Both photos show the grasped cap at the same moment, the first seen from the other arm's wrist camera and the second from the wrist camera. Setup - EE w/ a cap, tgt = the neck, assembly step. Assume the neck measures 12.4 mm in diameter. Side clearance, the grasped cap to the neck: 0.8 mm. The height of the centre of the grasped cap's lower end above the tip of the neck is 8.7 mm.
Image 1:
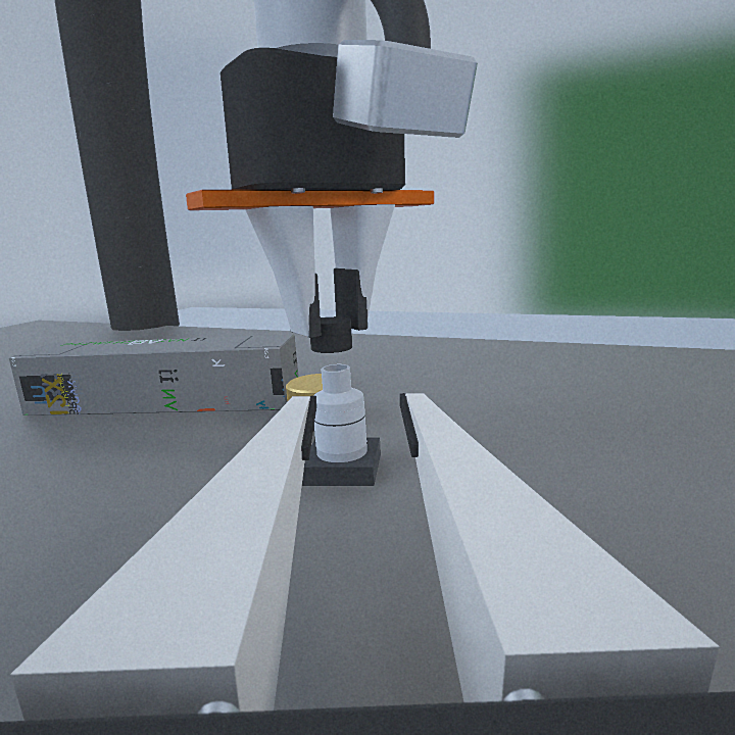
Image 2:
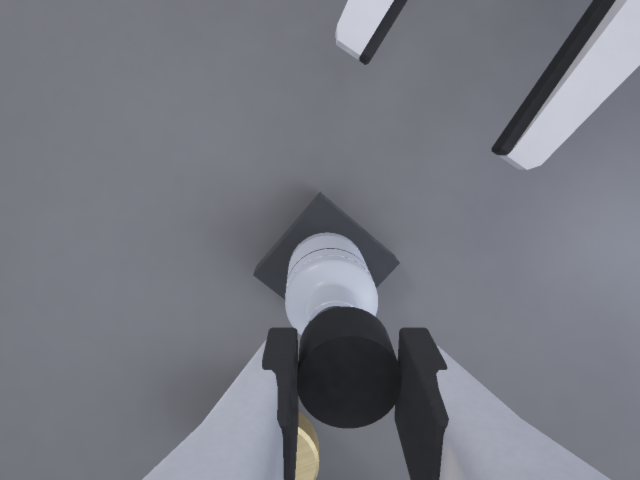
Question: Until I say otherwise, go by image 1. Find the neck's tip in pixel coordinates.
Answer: (335, 367)

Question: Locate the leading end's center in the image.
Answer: (331, 348)

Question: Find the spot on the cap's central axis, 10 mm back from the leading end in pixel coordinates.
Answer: (330, 325)

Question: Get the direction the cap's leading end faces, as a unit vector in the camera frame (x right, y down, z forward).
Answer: [0.04, 0.97, 0.25]

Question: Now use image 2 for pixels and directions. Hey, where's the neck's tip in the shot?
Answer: (335, 328)

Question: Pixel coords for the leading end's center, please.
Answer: (344, 347)

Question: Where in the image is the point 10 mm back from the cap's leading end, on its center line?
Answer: (348, 376)

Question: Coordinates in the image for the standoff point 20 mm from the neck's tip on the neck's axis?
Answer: (343, 381)

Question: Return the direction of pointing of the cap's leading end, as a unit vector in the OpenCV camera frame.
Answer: [0.00, -0.27, 0.96]

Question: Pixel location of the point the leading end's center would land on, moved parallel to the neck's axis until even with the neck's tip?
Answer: (341, 327)

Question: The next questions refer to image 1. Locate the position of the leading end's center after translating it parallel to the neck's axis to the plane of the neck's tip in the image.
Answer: (333, 368)

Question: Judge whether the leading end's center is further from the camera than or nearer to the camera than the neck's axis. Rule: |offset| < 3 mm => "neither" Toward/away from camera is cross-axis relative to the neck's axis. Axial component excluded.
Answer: neither

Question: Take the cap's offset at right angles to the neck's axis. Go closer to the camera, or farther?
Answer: Farther.

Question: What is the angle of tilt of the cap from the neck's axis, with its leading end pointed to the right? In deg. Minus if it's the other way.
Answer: -1.2
